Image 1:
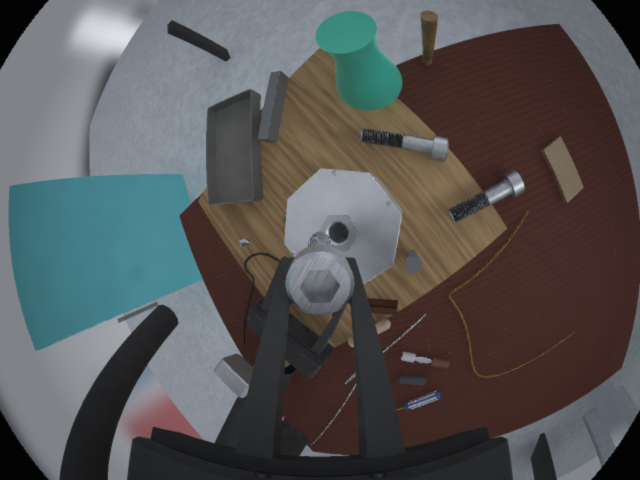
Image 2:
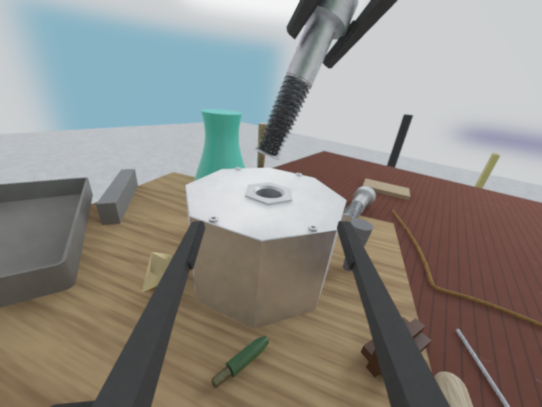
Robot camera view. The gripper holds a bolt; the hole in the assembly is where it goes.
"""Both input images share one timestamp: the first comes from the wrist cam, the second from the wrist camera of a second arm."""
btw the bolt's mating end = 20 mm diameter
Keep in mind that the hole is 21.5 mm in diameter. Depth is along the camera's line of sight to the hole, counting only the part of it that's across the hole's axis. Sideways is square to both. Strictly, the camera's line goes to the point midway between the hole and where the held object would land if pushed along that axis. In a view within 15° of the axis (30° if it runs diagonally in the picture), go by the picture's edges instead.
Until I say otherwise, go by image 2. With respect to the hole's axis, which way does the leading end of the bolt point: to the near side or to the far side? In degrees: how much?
Near side, 11.9°
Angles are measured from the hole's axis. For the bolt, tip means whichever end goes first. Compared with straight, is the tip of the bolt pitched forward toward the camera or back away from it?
The tip is pitched forward toward the camera.
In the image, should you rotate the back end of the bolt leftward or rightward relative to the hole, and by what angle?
Leftward, 18.5°
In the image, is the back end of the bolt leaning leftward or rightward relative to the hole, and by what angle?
Rightward, 18.5°
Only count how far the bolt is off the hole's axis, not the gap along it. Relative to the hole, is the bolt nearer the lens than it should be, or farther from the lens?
Nearer
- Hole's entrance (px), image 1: [337, 233]
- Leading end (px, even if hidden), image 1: [319, 242]
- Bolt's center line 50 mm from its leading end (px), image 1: [319, 255]
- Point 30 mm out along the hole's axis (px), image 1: [327, 238]
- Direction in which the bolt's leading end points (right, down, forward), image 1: [0.00, -0.17, 0.98]
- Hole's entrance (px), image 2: [269, 191]
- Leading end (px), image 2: [266, 154]
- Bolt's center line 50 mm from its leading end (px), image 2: [296, 84]
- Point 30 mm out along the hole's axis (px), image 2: [272, 154]
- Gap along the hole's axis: 31.3 mm
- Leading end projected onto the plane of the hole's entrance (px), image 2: [263, 194]
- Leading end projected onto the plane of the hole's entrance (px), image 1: [331, 236]
